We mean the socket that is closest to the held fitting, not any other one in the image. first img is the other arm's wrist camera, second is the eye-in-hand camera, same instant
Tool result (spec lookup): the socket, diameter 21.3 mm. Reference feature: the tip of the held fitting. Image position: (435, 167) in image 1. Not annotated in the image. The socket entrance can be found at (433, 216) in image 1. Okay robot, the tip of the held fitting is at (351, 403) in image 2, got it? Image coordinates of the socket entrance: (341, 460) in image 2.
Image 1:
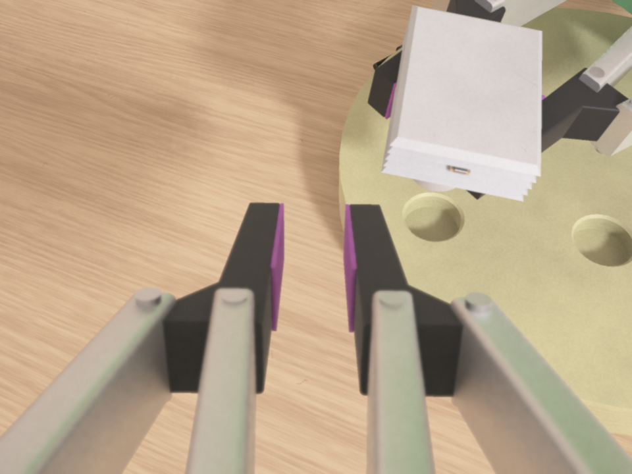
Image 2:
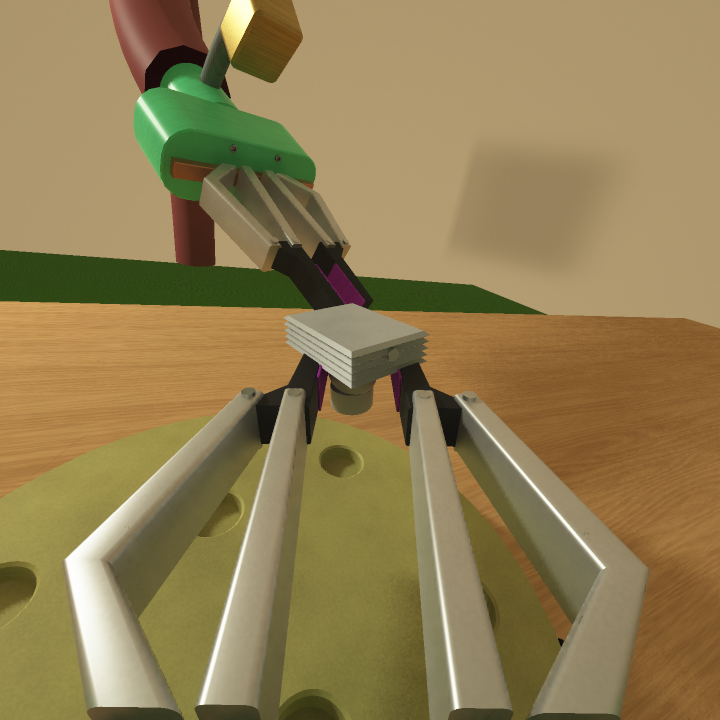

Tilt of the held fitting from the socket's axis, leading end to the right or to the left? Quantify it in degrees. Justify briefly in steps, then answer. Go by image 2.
Leading end at (351, 403)
30 mm back along its center line: (352, 346)
If it were straight, that would be at (362, 347)
The difference has a component of 10.0 px to the left
At about 2.26 px/mm, that's 10.0 / 2.26 = 4.4 mm
Its tail end leans asin(4.4 / 30) = 8° that way, so its leading end points to the right
=> 8° right

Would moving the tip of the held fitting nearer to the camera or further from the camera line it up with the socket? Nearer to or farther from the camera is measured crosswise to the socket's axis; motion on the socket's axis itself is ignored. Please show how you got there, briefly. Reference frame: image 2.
Image 2: leading end at (351, 403), socket at (341, 460)
Image 1: leading end at (435, 167), socket at (433, 216)
Let g be the gap along the axis, d the offset away from image 2's camera, and s the offset to the right in image 2
s ≈ 0.0 mm
In image 2 it looks 26.5 mm out along the axis: 0.74 g + 0.67 d = 26.5
In image 1 it looks 16.0 mm out along the axis: 0.62 g - 0.64 d + 0.46 s = 16.0
Solving: g = 31.1 mm, d = 5.2 mm
=> Nearer
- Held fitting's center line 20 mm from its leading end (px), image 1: (451, 129)
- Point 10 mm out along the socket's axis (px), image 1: (437, 199)
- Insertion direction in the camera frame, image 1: [0.02, 0.58, 0.82]
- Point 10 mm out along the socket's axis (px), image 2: (344, 444)
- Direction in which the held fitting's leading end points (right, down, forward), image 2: [-0.01, 0.90, 0.43]
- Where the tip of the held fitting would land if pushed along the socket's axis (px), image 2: (342, 453)
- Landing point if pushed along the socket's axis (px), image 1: (423, 223)

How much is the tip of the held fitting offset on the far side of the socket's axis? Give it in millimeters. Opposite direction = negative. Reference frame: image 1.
-4.1

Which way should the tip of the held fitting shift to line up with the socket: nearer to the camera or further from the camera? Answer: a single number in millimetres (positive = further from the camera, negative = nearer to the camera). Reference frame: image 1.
4.1
